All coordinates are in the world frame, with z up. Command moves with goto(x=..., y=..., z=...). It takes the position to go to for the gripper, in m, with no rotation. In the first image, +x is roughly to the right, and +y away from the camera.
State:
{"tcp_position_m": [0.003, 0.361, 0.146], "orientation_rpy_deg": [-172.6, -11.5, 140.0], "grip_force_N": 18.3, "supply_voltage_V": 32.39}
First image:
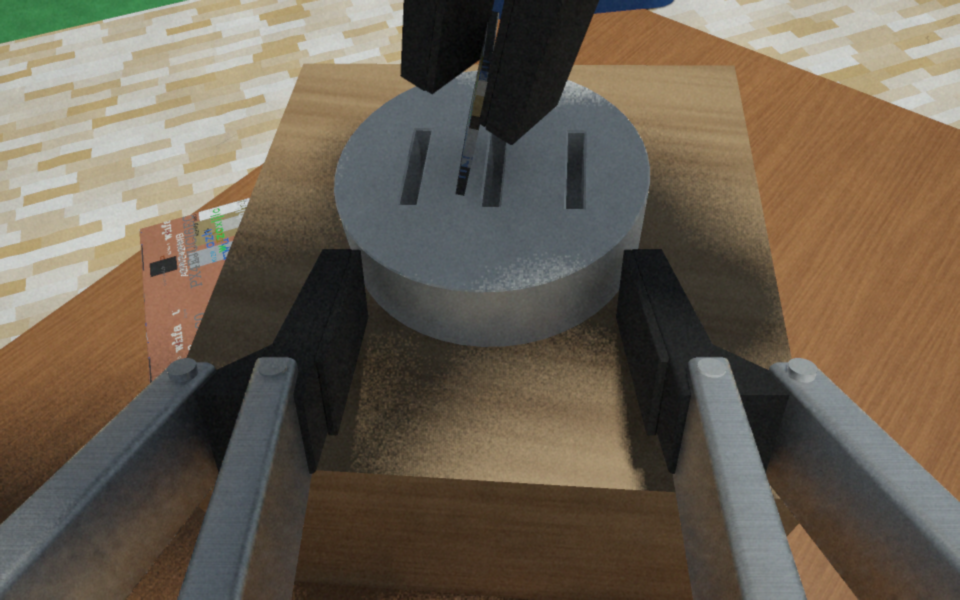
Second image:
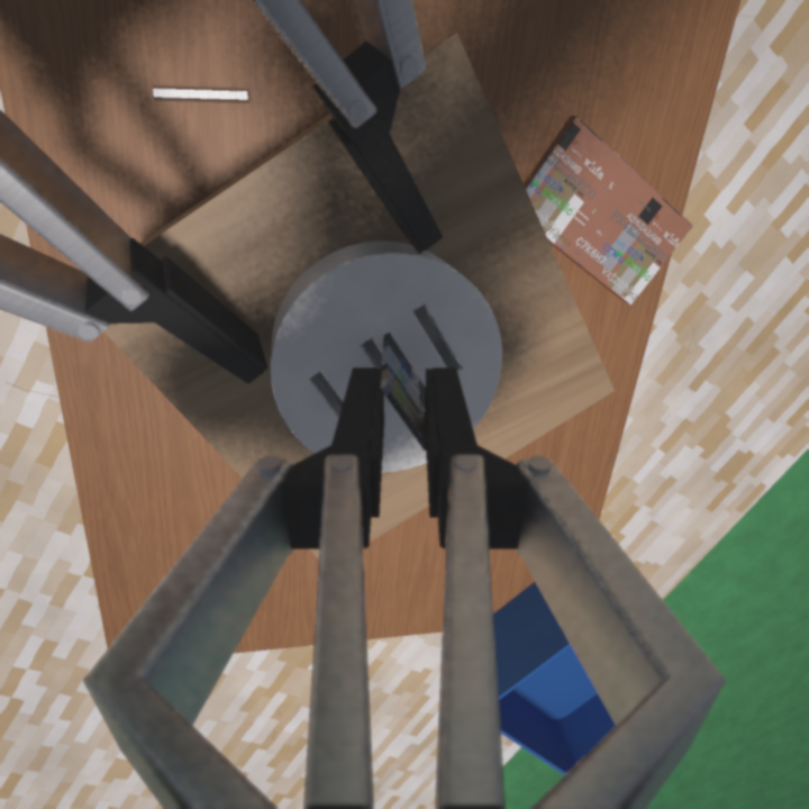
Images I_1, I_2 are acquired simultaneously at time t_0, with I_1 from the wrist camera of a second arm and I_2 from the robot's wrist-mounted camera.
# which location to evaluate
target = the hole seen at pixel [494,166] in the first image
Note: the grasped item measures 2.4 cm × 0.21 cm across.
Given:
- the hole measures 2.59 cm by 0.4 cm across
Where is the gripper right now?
[0.003, 0.361, 0.146]
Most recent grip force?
18.3 N
